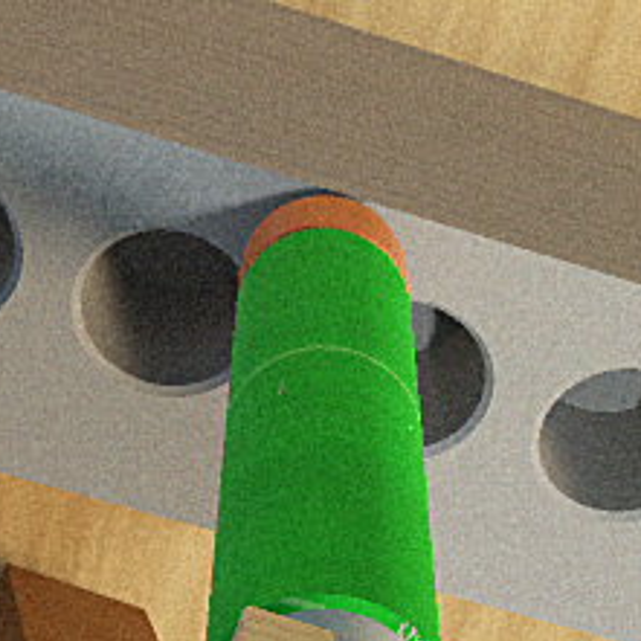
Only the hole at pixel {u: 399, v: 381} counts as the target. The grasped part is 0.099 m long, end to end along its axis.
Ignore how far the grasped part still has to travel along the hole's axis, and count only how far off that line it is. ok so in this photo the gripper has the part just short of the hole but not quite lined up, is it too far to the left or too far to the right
too far to the left
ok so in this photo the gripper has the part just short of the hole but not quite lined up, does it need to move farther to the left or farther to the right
farther to the right
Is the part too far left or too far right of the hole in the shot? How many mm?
Left, 8 mm
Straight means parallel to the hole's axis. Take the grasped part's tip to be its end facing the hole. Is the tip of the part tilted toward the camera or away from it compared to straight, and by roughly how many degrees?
Away from the camera, 8°
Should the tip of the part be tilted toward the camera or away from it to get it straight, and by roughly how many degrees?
Toward the camera, 8°
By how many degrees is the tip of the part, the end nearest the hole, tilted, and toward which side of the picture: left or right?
2° to the left
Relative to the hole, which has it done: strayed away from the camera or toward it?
toward
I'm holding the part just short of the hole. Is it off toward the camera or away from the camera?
It's off toward the camera.
